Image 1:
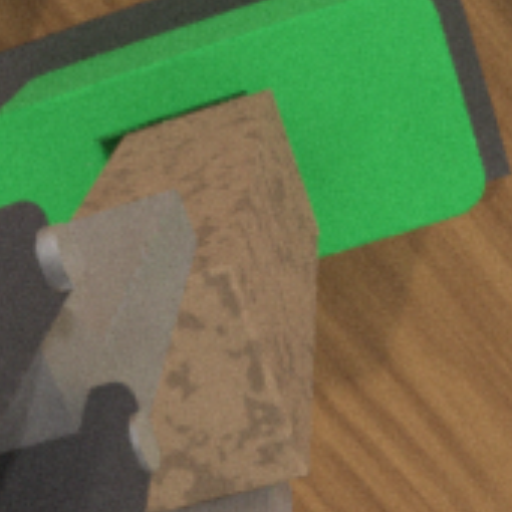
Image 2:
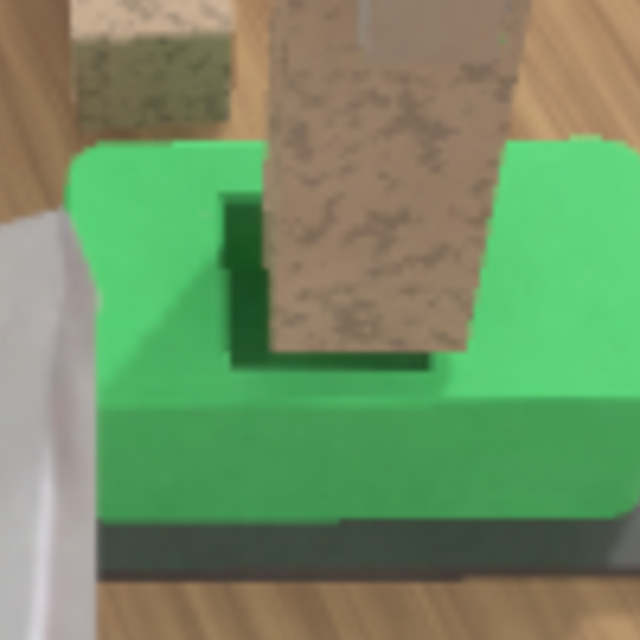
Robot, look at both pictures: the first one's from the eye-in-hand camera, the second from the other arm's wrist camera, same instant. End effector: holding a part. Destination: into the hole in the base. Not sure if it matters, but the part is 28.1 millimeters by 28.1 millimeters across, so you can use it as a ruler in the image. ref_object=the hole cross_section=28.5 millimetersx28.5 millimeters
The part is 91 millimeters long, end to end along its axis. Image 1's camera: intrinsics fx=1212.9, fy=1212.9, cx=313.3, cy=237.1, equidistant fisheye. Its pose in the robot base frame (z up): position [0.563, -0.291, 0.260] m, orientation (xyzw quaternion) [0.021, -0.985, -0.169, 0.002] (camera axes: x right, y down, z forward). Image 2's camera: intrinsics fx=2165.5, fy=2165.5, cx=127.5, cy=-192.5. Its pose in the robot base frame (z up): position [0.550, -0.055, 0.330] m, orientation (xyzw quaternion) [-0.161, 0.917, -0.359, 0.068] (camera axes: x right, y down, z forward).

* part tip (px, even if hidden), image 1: [223, 181]
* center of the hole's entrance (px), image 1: [194, 190]
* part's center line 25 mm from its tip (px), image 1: [209, 224]
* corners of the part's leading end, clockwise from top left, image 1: [131, 136], [268, 92], [313, 225], [180, 265]
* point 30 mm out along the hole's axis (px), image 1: [177, 244]
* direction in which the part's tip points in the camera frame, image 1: [0.02, -0.33, 0.94]
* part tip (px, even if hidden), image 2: [361, 269]
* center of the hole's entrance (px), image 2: [321, 278]
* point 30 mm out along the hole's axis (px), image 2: [333, 166]
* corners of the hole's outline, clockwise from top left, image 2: [223, 197], [407, 196], [425, 363], [229, 365]
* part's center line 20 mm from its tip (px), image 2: [369, 195]
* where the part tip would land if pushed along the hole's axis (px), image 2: [360, 275]
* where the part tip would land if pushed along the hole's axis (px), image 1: [223, 178]

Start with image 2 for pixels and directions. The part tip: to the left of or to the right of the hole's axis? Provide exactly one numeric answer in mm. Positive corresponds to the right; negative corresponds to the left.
+5.7

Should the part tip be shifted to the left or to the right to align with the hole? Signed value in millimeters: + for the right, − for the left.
-5.7

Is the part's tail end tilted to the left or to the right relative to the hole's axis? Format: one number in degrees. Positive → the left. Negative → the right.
+1
